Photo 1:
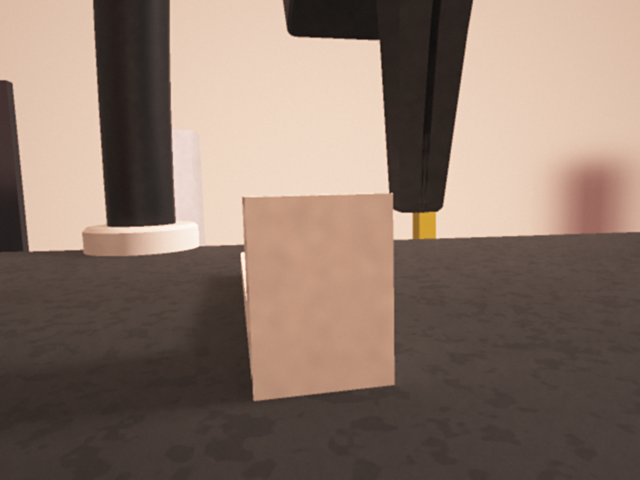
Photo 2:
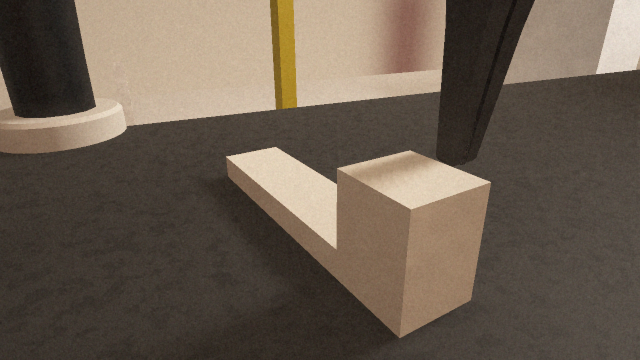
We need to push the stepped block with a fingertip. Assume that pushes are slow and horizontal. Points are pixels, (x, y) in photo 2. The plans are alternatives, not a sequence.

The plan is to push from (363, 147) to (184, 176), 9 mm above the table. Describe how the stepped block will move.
It slides, and turns counterclockwise by about 35° (seen from above).

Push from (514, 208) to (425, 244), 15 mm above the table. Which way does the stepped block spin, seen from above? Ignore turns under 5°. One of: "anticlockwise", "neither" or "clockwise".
clockwise

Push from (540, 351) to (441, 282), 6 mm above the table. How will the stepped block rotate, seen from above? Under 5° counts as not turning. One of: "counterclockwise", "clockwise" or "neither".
neither
